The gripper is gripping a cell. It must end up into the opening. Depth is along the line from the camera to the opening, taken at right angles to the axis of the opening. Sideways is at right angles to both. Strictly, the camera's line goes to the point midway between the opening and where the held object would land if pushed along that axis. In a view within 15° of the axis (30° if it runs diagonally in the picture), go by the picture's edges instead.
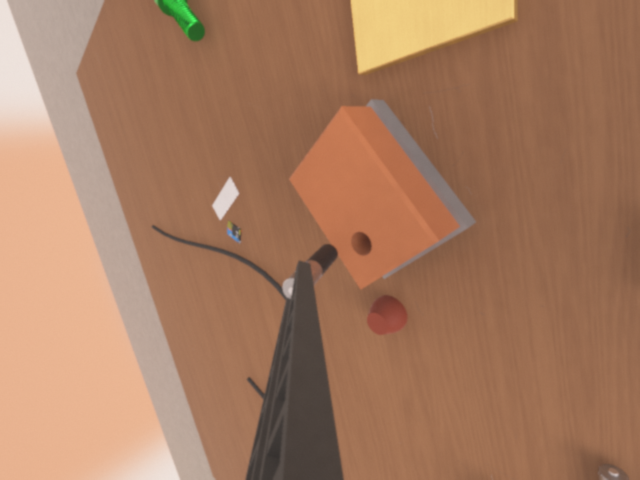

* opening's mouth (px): (361, 243)
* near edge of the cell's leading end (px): (336, 248)
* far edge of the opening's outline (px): (352, 247)
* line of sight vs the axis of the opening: 40.0°
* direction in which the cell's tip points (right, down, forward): [0.36, -0.32, 0.88]
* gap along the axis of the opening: 9 mm
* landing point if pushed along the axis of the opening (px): (339, 247)
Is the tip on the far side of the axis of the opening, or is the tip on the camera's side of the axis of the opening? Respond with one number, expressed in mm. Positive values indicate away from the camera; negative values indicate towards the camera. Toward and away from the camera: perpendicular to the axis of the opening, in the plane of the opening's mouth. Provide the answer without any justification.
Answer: 15
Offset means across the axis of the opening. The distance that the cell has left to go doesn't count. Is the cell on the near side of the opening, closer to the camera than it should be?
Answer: No
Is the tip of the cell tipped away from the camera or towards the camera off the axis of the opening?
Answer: away
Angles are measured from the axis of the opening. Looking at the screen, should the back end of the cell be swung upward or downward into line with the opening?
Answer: upward
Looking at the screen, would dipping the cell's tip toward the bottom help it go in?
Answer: Yes
